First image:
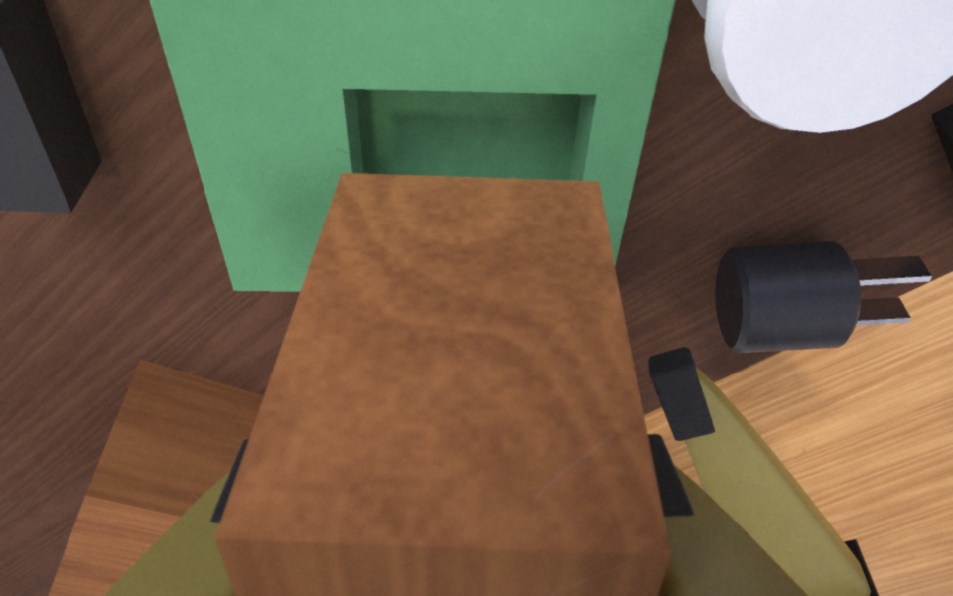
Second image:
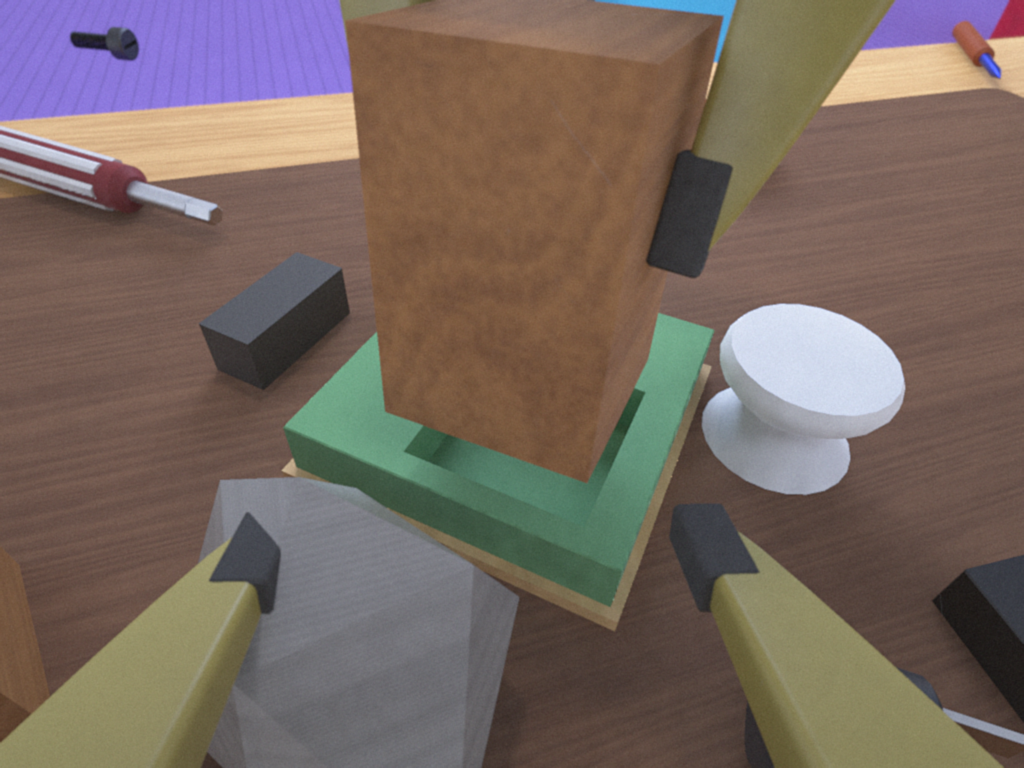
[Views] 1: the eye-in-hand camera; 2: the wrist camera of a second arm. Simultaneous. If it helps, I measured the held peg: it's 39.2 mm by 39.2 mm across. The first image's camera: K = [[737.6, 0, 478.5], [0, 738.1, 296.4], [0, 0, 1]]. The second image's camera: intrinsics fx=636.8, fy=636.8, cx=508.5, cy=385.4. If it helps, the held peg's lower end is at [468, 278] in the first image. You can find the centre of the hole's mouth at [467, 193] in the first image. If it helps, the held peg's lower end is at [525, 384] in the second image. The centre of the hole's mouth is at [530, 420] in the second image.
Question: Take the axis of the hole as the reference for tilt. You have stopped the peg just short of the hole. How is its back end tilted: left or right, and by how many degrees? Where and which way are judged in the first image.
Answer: Left, 2°
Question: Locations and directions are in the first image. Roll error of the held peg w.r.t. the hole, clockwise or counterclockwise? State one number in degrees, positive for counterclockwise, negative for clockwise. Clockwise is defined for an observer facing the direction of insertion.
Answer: 1
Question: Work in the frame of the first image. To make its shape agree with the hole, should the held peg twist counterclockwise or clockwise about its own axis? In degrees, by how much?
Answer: clockwise, 1°
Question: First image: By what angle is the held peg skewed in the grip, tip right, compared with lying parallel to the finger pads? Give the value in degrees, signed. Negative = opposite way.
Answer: 3
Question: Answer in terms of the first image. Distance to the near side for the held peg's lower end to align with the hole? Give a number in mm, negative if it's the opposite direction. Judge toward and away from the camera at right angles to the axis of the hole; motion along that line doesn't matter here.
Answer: 5.5
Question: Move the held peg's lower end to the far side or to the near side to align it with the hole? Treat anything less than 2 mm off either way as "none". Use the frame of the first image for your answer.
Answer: near side
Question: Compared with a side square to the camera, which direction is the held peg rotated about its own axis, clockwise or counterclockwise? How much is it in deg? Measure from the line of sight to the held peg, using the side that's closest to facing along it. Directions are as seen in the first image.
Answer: counterclockwise, 2°
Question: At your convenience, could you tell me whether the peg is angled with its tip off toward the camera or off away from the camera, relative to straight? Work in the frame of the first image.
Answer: Away
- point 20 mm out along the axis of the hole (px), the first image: [467, 270]
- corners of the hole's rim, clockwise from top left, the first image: [342, 89], [596, 95], [566, 276], [363, 273]
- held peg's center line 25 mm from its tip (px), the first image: [461, 386]
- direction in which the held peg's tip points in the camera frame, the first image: [0.03, -0.63, 0.78]
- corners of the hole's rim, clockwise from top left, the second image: [490, 338], [645, 392], [584, 526], [403, 451]
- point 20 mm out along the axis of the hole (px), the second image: [536, 352]
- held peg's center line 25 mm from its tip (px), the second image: [533, 269]
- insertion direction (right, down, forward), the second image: [-0.03, 0.70, 0.71]
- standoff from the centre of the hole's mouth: 16.3 mm
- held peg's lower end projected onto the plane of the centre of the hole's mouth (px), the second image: [521, 437]
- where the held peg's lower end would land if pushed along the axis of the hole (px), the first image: [468, 217]
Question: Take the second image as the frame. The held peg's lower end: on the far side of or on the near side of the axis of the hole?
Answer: near side
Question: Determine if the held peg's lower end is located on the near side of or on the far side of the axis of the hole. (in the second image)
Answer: near side
